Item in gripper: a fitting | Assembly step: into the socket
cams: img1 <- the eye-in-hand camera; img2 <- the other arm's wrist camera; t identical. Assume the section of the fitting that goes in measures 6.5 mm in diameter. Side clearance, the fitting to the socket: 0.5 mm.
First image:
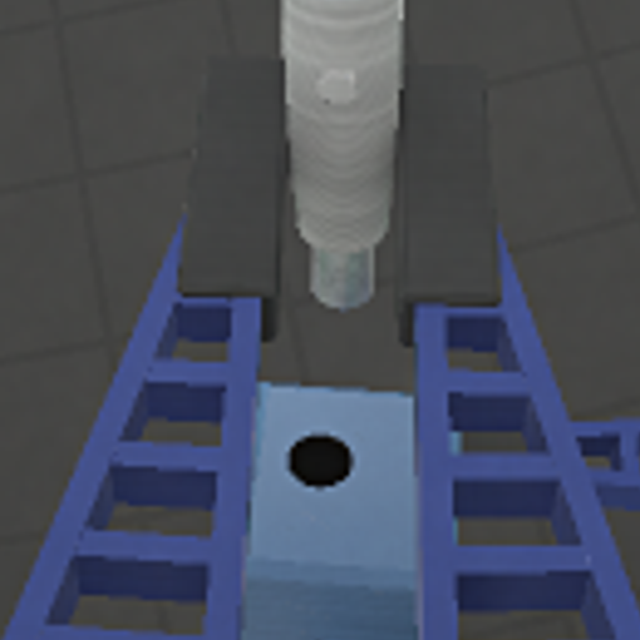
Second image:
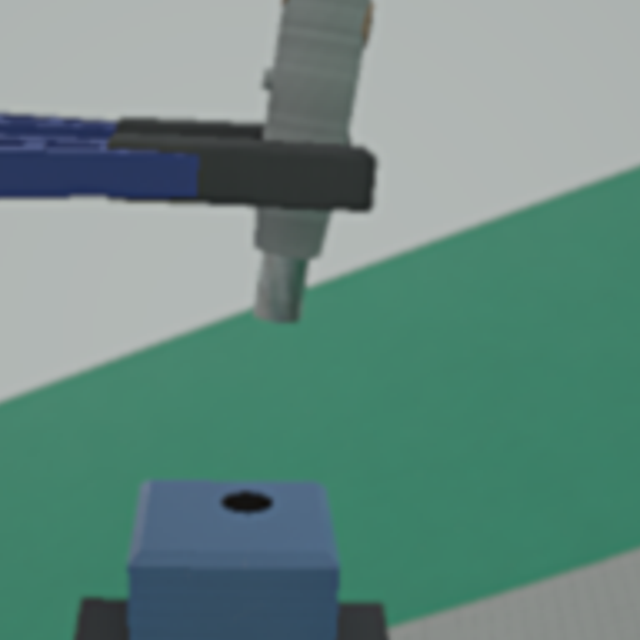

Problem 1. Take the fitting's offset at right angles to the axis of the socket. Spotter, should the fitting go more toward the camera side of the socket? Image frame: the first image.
Yes
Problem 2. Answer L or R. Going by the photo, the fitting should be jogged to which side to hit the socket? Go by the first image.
L
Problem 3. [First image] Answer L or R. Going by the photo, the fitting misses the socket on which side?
R
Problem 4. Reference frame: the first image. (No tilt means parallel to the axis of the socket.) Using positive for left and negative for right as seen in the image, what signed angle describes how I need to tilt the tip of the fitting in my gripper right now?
2°
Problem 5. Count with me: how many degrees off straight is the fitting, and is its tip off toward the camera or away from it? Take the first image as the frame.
8 degrees, toward the camera.
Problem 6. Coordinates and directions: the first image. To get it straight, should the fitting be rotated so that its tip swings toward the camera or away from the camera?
Away from the camera
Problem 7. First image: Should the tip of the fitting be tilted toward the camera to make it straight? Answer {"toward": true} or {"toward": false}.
{"toward": false}
